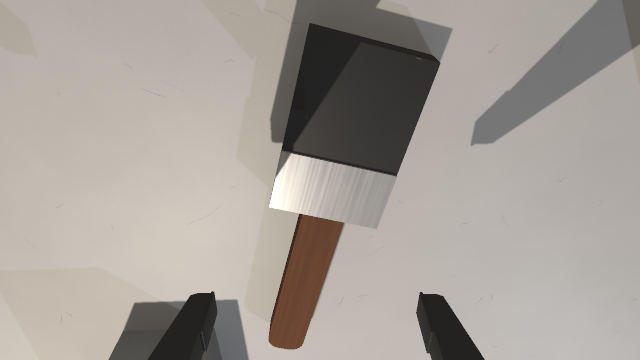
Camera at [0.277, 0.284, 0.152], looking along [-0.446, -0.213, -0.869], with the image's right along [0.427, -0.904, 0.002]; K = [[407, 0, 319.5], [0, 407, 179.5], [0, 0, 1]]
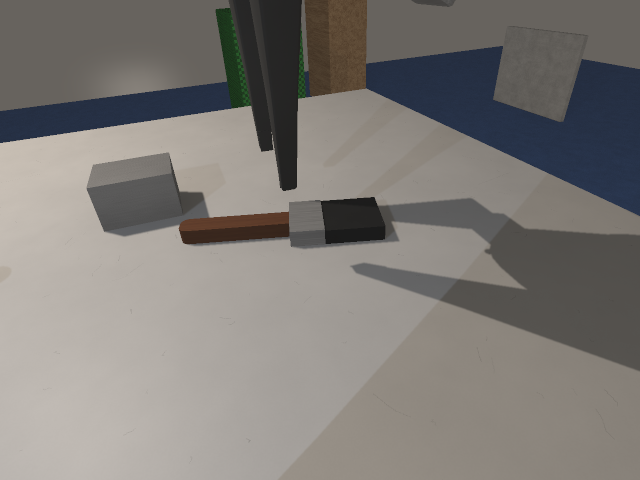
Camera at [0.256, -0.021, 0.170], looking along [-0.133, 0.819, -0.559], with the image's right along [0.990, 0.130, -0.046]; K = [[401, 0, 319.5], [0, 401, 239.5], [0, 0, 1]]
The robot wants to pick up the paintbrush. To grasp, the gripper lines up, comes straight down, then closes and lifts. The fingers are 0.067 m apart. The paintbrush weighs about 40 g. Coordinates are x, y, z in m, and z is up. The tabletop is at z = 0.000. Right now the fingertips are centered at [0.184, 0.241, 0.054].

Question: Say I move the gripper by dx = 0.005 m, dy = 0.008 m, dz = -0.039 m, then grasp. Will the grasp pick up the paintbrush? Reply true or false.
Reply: false
